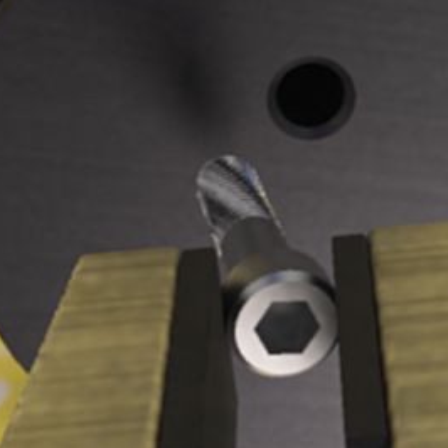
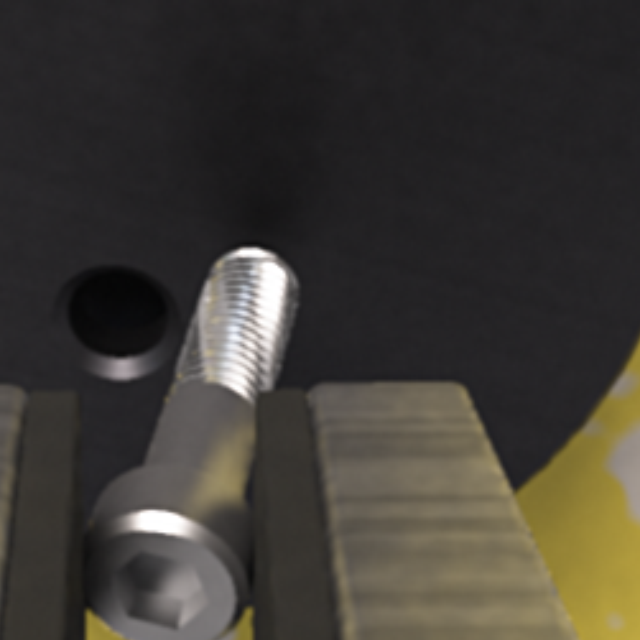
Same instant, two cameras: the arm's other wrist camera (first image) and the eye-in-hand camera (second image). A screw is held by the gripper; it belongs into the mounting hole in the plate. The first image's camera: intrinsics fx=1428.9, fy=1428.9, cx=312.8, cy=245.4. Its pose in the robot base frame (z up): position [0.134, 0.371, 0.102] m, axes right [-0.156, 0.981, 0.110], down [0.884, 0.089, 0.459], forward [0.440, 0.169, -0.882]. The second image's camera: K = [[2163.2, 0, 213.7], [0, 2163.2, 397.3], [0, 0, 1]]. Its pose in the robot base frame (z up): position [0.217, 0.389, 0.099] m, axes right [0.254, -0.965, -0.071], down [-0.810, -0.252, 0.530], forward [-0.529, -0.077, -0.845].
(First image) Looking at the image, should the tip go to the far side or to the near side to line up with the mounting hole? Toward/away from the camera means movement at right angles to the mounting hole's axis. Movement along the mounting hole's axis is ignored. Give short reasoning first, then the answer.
The first image: tip at [225, 182], mounting hole at [311, 98]
The second image: tip at [253, 287], mounting hole at [116, 322]
Let g be the gap along the axis, d the offset away from the first image's camera, and s the offset to the right in the first image
s ≈ -6.6 mm
In the first image it looks 3.6 mm out along the axis: 0.38 g + 0.92 d + 0.08 s = 3.6
In the second image it looks -2.7 mm out along the axis: 0.51 g - 0.82 d + 0.24 s = -2.7
Solving: g = 3.0 mm, d = 3.2 mm
Answer: near side
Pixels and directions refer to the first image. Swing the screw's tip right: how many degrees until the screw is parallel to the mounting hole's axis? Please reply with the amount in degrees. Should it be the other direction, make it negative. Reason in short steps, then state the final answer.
Tip at [225, 182]
20 mm back along its center line: [285, 323]
If it were straight, that would be at [247, 343]
The difference has a component of 41.5 px right
At about 19.2 px/mm, that's 41.5 / 19.2 = 2.2 mm
Its rear end leans asin(2.2 / 20) = 6° that way, so its tip points left
Answer: +6
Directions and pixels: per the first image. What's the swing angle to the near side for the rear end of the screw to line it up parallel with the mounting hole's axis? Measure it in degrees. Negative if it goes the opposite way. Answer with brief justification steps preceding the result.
If it were straight, the screw would be seen about 25° from end-on
It's seen about 23° from end-on
Its rear end leans 25 - 23 = 2° to the near side, so its tip points to the far side
Answer: -2
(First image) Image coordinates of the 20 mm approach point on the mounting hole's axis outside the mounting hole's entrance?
[352, 237]
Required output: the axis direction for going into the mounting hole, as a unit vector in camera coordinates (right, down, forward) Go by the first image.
[-0.11, -0.46, 0.88]
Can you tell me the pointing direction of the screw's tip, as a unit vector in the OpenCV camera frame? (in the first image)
[-0.21, -0.41, 0.89]
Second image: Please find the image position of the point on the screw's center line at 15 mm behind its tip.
[188, 496]
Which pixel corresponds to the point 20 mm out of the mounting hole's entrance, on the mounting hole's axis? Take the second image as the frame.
[57, 593]
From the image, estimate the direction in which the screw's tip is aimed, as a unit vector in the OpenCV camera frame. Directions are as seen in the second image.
[0.18, -0.56, 0.81]
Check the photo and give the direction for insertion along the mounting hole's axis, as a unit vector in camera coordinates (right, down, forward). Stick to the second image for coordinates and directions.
[0.07, -0.53, 0.84]
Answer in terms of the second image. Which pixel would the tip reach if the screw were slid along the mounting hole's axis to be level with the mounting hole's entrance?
[257, 253]
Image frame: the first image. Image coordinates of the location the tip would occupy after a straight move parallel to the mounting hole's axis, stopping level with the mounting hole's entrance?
[223, 163]
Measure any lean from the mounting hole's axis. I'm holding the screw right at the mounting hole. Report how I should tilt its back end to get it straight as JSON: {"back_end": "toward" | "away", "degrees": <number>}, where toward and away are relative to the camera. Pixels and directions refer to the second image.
{"back_end": "toward", "degrees": 3}
